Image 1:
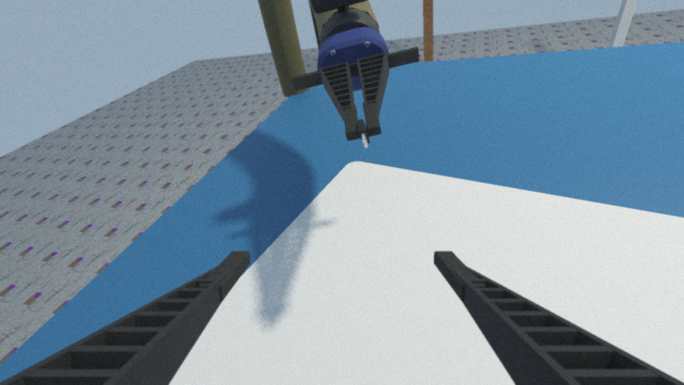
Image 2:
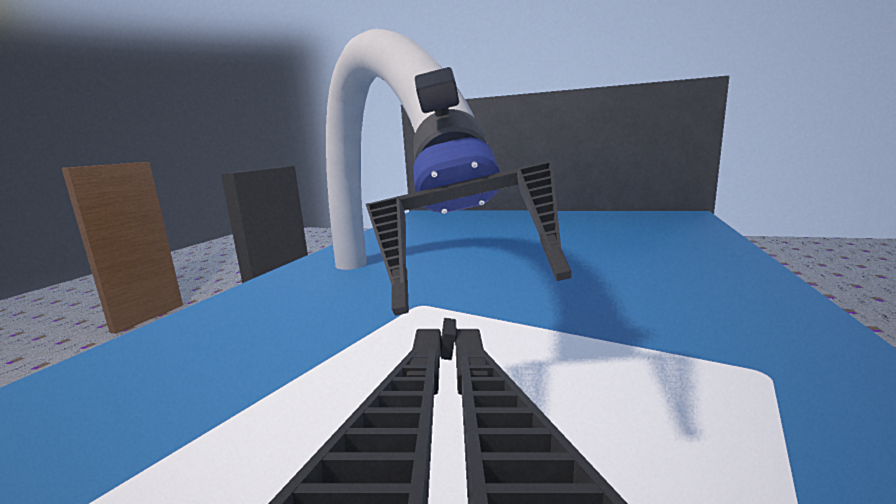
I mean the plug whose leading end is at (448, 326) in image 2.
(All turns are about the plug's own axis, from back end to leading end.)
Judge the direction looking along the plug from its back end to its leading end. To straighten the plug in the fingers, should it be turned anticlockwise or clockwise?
Anticlockwise
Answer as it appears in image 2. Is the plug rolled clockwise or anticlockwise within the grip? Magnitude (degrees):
Clockwise, 8 degrees
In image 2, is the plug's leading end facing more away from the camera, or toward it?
Away
